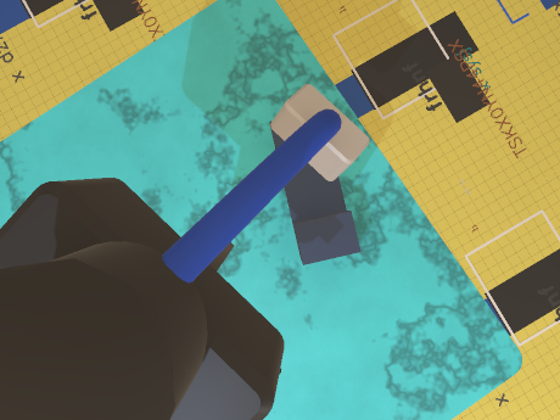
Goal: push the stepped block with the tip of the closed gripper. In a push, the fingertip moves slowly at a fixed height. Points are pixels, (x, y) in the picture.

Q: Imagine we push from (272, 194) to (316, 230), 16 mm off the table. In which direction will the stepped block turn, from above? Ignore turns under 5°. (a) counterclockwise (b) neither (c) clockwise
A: a
